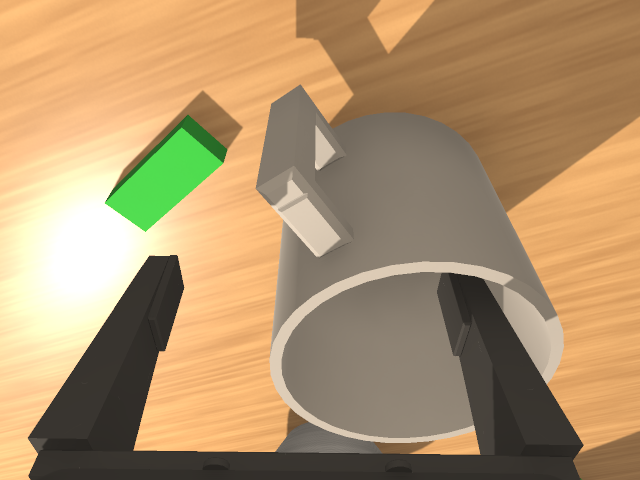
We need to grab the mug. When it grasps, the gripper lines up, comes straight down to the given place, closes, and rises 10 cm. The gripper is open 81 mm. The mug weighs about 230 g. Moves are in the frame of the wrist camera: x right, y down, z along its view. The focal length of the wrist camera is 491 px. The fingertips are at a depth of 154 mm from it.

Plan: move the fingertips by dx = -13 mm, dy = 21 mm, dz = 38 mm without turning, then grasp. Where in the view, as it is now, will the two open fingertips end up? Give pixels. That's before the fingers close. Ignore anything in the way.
(175, 319) and (383, 322)

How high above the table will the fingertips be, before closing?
47 mm

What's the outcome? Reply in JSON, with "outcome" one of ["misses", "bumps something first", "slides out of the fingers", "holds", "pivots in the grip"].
{"outcome": "holds"}

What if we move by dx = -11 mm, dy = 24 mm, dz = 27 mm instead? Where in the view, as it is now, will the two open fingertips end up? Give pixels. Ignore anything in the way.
(171, 332) and (391, 335)

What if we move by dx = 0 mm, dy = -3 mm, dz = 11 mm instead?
(190, 260) and (432, 264)
